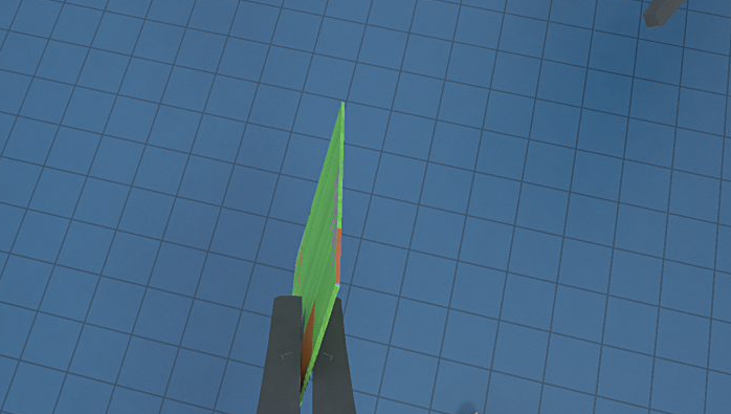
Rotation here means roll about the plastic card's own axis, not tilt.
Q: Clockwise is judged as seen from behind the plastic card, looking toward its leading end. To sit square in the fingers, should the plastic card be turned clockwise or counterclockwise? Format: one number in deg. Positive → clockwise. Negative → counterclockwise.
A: -13
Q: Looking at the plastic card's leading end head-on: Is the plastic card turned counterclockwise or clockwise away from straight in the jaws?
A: counterclockwise
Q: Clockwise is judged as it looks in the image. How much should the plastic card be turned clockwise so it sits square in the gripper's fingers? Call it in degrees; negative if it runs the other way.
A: -13
